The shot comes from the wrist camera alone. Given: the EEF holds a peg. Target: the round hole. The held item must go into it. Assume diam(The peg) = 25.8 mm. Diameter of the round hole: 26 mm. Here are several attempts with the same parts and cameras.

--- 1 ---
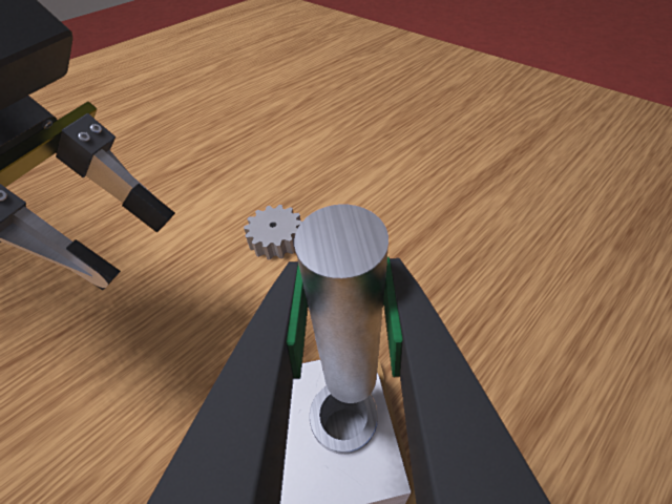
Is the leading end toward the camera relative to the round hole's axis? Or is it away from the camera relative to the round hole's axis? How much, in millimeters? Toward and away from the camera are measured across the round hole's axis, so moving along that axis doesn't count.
Away, 8 mm
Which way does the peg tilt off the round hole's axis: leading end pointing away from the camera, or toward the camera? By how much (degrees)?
Away, 3 degrees
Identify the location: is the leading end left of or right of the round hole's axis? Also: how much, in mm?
Right, 6 mm
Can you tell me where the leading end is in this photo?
(350, 375)

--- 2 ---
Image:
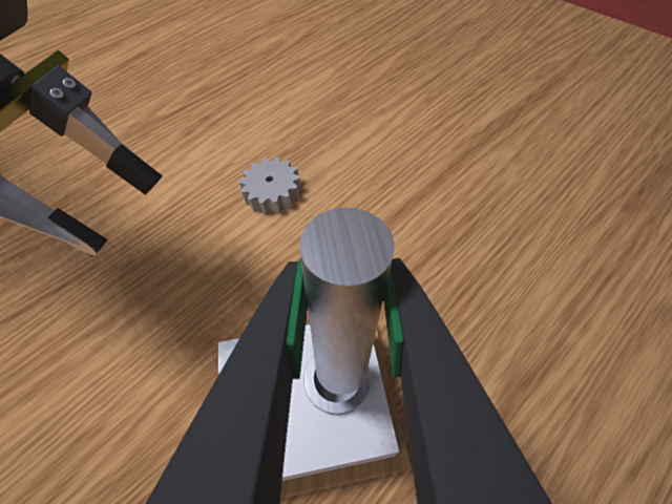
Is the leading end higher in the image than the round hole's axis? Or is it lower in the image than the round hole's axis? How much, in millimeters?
Lower, 1 mm
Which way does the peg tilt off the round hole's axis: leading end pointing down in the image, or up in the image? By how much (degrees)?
Down, 3 degrees
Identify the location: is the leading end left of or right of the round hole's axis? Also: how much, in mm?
Right, 3 mm
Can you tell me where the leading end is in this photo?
(341, 367)

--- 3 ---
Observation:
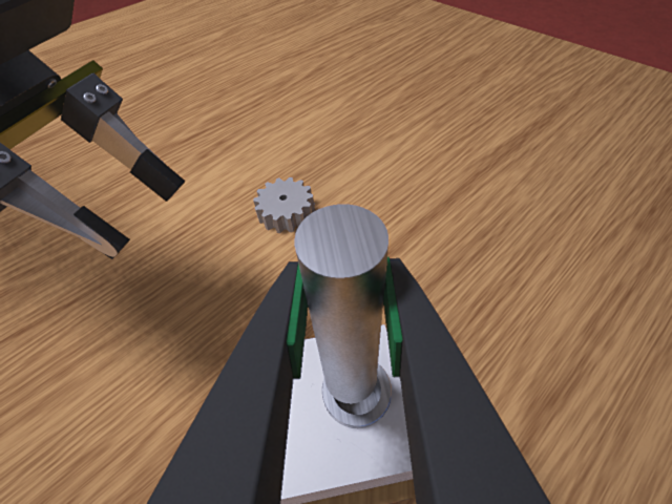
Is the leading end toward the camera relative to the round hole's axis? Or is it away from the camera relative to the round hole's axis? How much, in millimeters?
0 mm
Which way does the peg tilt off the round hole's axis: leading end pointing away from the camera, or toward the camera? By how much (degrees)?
0 degrees
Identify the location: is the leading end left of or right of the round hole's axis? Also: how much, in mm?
Left, 3 mm
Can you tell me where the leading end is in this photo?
(350, 376)

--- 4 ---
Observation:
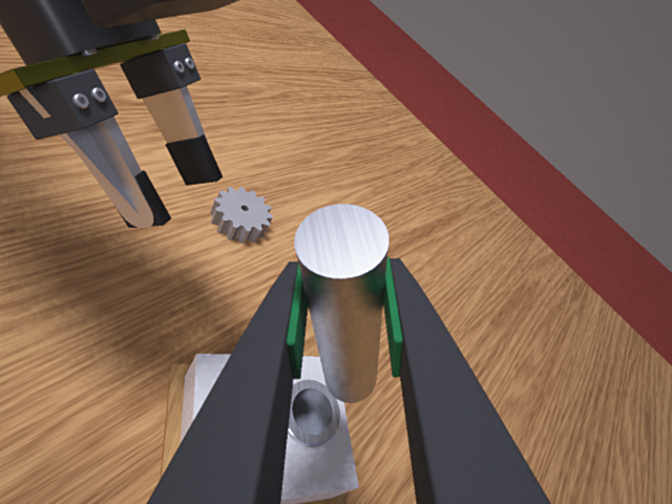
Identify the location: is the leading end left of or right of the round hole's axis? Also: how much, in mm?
Left, 3 mm
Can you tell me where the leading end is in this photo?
(350, 375)

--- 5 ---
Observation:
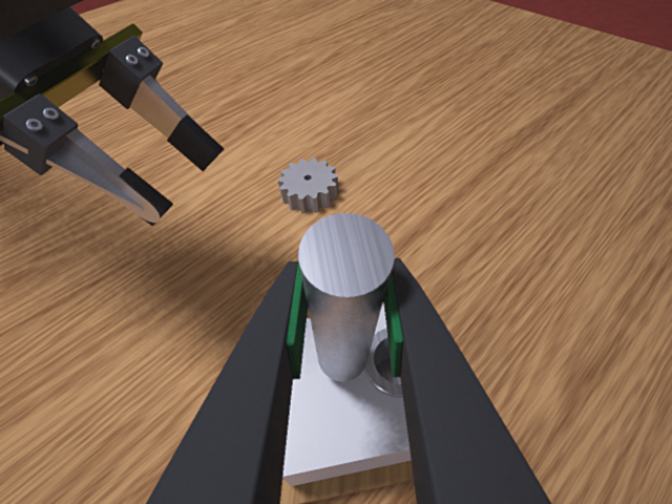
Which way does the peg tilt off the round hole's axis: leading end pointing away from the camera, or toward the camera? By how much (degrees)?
Away, 7 degrees
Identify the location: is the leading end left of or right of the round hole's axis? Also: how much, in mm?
Left, 29 mm
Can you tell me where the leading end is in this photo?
(342, 355)

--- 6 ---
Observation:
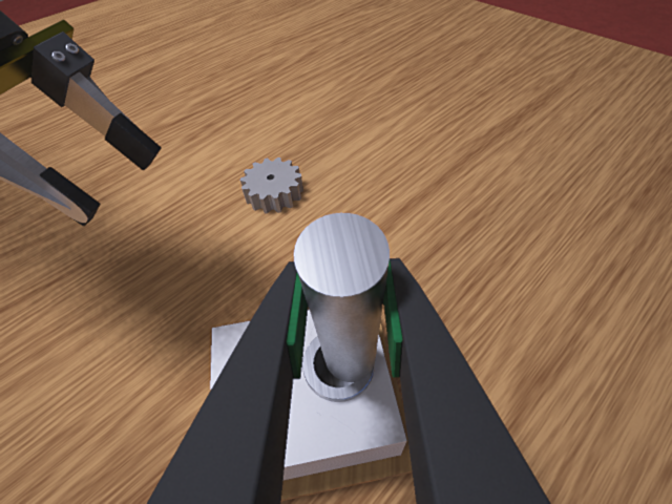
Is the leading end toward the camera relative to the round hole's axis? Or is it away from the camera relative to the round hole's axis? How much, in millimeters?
Away, 2 mm
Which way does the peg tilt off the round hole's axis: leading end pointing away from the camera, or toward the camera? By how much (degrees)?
Away, 7 degrees
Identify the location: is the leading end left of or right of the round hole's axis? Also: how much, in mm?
Right, 6 mm
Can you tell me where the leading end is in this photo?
(350, 355)

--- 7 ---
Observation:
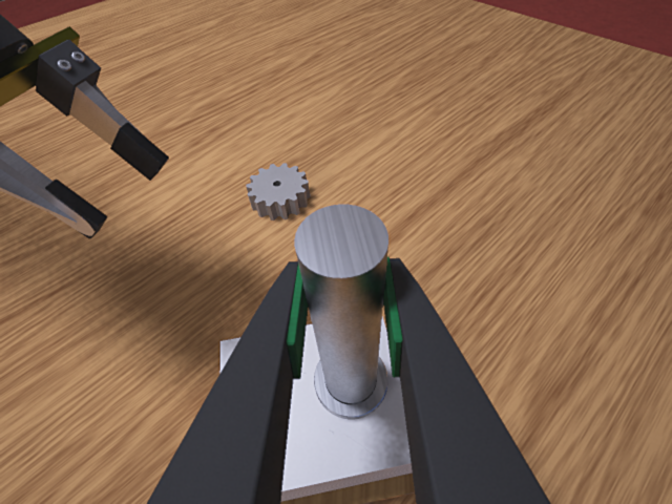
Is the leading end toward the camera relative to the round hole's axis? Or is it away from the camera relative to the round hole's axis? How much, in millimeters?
0 mm
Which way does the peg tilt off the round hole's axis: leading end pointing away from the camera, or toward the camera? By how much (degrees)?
0 degrees
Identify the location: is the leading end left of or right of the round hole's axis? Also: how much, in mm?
0 mm
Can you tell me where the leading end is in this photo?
(350, 375)

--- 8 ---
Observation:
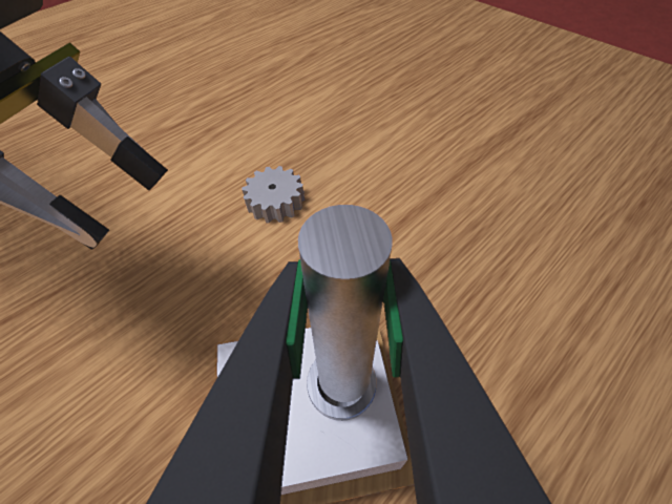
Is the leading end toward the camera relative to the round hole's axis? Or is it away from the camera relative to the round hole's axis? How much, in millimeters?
Toward, 2 mm
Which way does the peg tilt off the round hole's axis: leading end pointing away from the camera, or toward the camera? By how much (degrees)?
Toward, 1 degree
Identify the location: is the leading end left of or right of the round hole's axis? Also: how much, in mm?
Right, 2 mm
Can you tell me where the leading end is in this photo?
(344, 375)
